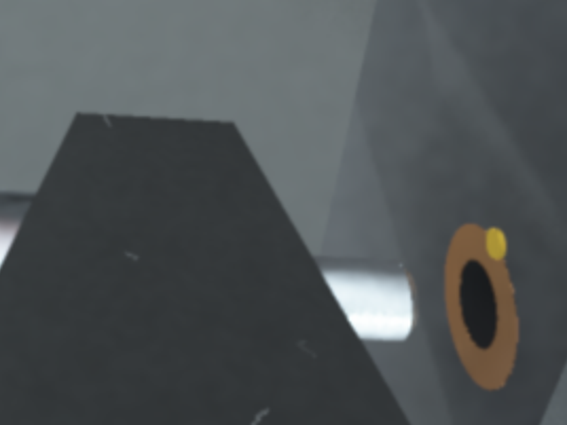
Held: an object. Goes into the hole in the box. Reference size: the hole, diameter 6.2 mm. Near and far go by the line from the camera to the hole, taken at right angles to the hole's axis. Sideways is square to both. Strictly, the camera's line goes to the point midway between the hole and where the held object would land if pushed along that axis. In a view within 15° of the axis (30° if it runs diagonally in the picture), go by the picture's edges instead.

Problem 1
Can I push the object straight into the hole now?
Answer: Yes. It's lined up and straight, so guide it straight in.
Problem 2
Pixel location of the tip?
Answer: [408, 299]
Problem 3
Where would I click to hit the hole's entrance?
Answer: [477, 303]
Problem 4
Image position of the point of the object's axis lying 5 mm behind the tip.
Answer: [341, 296]
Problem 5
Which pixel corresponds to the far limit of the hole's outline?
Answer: [459, 302]
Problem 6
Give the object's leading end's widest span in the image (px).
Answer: 57 px
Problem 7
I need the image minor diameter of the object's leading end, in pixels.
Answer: 19 px
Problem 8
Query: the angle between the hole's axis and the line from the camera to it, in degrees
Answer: 65.1°
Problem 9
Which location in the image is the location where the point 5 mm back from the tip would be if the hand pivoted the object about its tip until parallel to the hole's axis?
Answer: [341, 296]
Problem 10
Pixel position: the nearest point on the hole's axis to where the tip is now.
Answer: [406, 299]
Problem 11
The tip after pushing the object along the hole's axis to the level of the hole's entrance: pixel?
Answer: [479, 303]
